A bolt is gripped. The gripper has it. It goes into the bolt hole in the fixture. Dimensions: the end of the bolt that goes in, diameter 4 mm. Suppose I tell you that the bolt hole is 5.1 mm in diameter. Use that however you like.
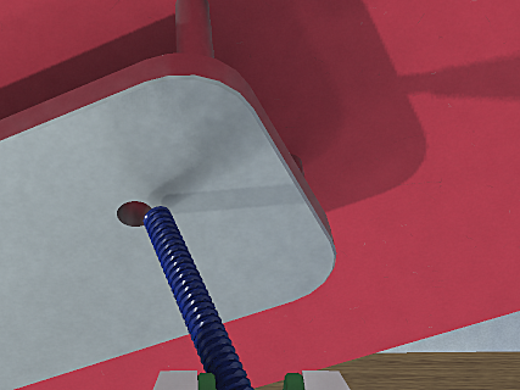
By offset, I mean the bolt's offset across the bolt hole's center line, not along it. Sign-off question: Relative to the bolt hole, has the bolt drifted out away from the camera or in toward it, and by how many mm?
In toward the camera, 1.9 mm
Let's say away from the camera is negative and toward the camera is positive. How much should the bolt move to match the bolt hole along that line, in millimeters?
-1.9 mm
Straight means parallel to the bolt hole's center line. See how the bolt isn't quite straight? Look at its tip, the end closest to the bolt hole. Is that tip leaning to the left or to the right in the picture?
Left
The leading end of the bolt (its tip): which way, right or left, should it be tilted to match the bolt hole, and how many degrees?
Right, 18°
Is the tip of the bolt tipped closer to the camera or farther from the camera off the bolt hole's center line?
Farther
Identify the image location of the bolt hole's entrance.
x=135, y=214
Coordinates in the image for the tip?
x=156, y=216
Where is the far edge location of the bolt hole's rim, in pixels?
x=135, y=226
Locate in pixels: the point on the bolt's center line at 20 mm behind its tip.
x=212, y=343
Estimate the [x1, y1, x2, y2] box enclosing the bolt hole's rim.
[116, 201, 153, 226]
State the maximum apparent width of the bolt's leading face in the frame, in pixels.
29 px
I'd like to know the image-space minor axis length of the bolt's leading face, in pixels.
21 px
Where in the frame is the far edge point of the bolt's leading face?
x=156, y=227
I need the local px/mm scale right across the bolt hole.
7.3
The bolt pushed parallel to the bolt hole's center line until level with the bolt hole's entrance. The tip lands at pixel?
x=156, y=204
